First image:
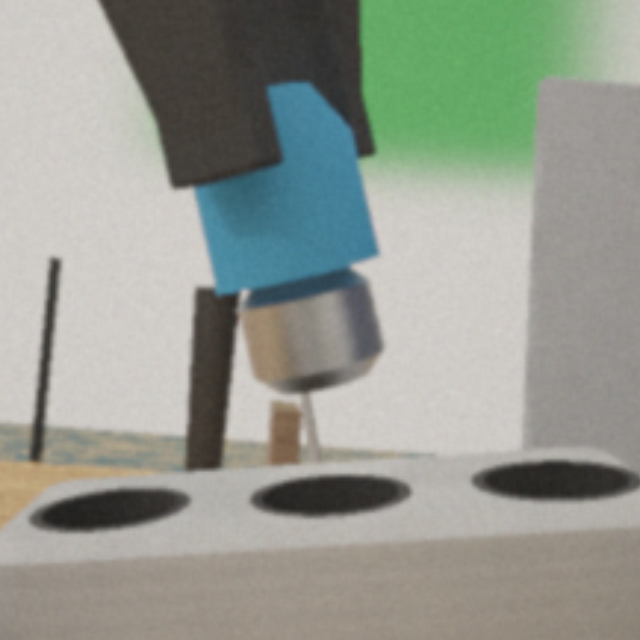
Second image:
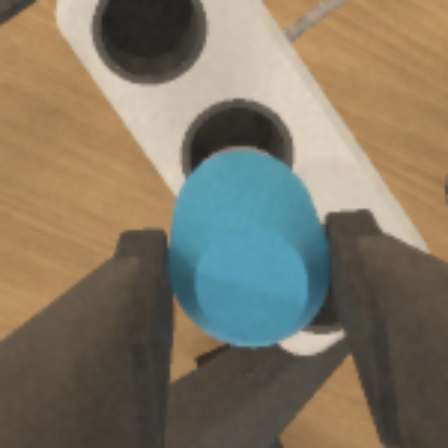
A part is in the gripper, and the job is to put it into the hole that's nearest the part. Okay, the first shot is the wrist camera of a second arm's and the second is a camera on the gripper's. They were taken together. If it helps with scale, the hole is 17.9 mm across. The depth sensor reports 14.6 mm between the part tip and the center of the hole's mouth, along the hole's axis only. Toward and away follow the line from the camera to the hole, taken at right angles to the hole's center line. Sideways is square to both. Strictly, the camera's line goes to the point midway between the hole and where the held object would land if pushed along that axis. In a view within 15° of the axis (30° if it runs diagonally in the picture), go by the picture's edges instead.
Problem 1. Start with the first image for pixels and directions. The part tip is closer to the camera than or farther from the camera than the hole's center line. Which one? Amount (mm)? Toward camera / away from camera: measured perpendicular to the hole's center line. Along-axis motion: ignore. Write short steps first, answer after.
The first image: tip at [323, 381], hole at [330, 493]
The second image: tip at [241, 195], hole at [237, 155]
Let g be the gap along the axis, d the offset away from the first image's camera, and s the offset to the right in the first image
s ≈ 0.4 mm
In the first image it looks 13.6 mm out along the axis: 0.97 g + 0.25 d = 13.6
In the second image it looks -1.9 mm across the axis (right is positive): 0.98 d + 0.21 s = -1.9
Solving: g = 14.5 mm, d = -2.0 mm
Answer: 2.0 mm closer

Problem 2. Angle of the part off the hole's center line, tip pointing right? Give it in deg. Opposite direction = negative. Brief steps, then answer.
Tip at [323, 381]
20 mm back along its center line: [287, 228]
If it were straight, that would be at [310, 225]
The difference has a component of 23.0 px left
At about 7.72 px/mm, that's 23.0 / 7.72 = 3.0 mm
Its back end leans asin(3.0 / 20) = 9° that way, so its tip points right
Answer: 9
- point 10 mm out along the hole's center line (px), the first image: [323, 415]
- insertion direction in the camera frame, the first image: [0.08, 0.99, -0.08]
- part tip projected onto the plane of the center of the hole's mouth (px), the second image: [229, 163]
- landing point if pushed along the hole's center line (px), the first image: [333, 498]

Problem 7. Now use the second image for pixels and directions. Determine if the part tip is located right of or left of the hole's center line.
left

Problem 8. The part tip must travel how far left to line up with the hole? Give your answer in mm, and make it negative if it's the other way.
-1.9
